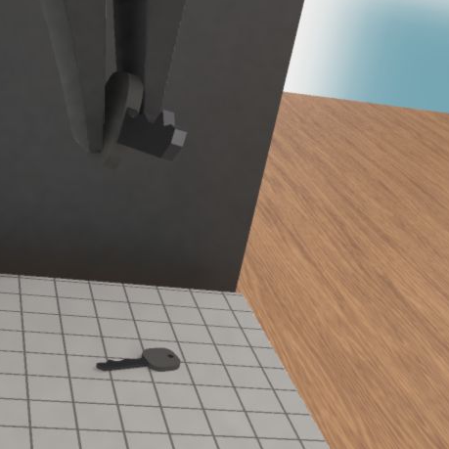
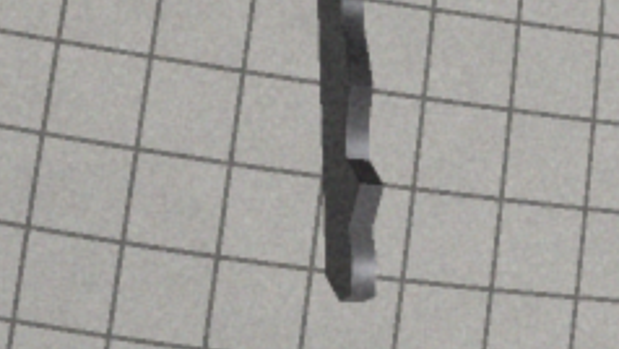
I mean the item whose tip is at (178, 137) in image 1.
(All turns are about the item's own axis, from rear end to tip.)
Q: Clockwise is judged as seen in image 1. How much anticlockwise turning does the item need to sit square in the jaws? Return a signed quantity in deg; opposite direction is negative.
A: +20

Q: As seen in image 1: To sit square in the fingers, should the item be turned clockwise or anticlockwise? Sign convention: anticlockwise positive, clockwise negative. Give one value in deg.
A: +20

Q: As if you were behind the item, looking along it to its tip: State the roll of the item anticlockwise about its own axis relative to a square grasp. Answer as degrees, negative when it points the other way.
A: +20

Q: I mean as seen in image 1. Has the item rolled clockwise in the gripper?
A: yes
